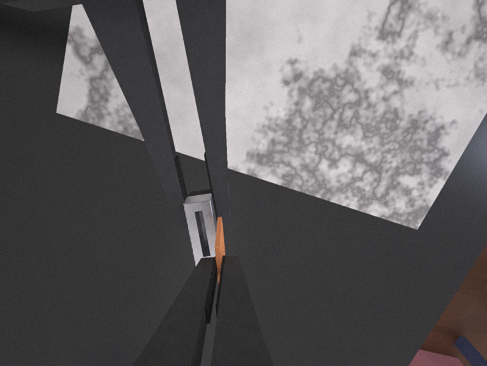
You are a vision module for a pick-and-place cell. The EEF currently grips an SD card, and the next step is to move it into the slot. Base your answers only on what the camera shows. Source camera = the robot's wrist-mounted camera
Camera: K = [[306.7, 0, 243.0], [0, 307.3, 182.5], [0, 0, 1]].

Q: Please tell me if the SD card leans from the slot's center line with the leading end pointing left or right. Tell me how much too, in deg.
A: Left, 1°
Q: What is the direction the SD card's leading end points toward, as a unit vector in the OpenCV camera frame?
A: [-0.04, -0.29, 0.96]
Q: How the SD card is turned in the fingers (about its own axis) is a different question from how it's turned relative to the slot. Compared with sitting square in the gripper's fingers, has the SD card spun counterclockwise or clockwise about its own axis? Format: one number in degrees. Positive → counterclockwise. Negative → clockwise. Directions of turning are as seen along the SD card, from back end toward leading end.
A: 0
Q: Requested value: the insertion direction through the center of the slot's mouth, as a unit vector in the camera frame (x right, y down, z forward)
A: [-0.02, -0.23, 0.97]
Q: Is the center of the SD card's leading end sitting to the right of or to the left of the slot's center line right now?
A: Right
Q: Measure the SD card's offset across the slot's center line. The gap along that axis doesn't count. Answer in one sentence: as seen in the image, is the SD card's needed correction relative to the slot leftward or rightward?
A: Its needed correction is leftward.
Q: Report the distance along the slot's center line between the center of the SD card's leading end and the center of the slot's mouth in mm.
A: 0.9 mm
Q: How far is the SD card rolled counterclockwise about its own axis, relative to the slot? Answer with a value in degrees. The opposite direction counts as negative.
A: -5
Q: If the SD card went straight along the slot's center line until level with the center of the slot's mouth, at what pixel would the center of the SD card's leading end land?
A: (221, 237)
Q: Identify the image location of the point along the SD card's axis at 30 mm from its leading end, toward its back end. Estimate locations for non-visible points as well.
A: (219, 269)
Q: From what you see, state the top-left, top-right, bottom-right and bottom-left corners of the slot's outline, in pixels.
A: (194, 211), (202, 210), (210, 255), (203, 257)
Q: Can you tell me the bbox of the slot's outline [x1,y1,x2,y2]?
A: [194, 210, 210, 257]
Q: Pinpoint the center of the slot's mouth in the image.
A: (202, 234)
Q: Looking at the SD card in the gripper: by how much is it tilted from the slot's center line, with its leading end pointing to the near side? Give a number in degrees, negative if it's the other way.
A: 3
